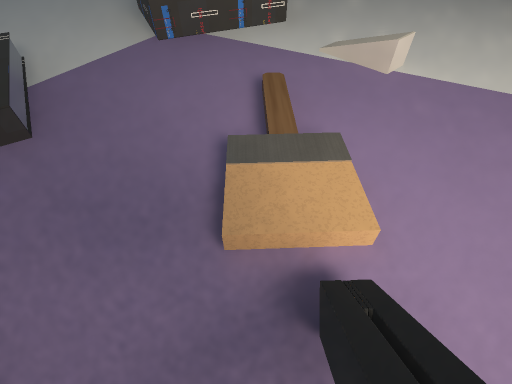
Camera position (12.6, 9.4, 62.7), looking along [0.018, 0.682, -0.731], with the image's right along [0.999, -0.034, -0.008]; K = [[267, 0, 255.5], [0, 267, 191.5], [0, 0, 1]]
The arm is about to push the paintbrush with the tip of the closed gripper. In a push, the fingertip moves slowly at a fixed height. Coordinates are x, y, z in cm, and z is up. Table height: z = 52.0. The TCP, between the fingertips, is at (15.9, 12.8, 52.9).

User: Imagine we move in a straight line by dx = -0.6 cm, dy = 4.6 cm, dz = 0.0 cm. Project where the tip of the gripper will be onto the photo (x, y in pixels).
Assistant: (307, 209)

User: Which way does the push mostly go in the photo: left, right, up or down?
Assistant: up

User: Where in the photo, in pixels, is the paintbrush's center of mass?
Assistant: (285, 153)

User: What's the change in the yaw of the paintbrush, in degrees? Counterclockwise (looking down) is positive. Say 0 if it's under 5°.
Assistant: 0
